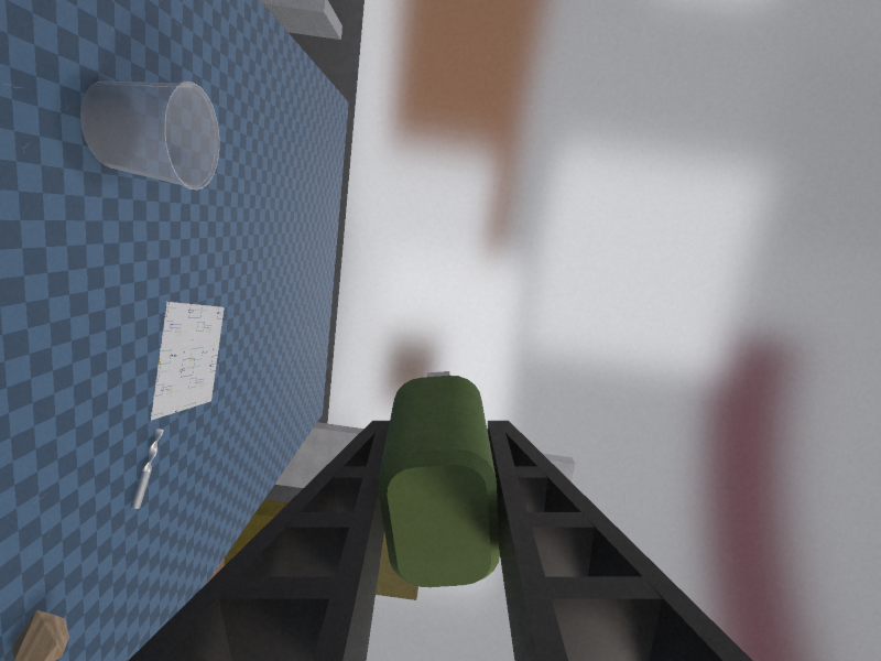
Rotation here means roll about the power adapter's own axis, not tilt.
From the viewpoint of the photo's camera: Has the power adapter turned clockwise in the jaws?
no
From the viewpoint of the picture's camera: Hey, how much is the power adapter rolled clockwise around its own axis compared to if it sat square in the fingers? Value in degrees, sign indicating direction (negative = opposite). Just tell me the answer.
-5
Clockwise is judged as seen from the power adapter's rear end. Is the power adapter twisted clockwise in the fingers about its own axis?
no
